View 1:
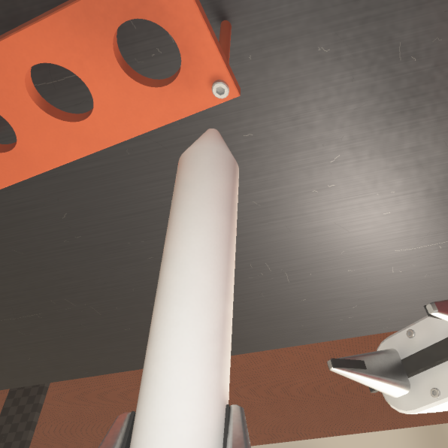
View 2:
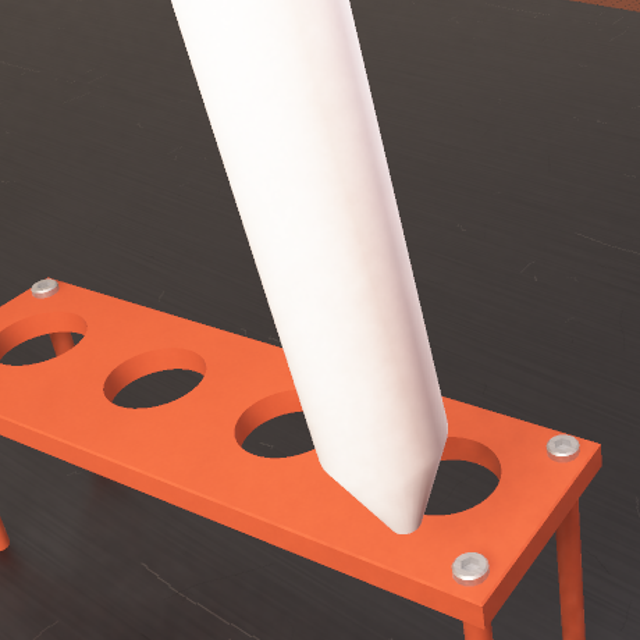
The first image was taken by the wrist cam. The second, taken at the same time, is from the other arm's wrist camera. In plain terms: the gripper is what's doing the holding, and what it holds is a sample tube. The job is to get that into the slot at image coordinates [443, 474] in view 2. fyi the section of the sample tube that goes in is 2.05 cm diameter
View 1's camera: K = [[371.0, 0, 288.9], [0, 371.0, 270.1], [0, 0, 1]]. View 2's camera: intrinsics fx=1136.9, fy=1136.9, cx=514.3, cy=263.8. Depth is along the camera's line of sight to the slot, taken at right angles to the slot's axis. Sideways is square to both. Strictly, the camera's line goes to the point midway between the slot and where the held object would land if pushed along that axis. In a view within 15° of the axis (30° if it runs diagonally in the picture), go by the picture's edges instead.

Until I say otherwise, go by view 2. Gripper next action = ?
Swing the sample tube's rear end 5° right, pivoting on its tip. Shift the sample tube 7.6 mm right and 28.1 mm to the far side. Then push it straight in.
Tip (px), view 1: (212, 134)
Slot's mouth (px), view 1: (147, 55)
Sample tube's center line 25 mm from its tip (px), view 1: (207, 183)
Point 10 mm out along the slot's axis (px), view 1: (143, 69)
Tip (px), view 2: (406, 522)
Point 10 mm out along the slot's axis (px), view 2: (438, 434)
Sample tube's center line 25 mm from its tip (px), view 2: (374, 405)
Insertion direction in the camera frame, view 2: [0.07, 0.86, 0.51]
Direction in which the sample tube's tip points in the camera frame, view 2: [0.14, 0.83, 0.54]
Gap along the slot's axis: 15.5 mm
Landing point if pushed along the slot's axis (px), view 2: (416, 589)
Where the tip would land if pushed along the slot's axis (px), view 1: (215, 111)
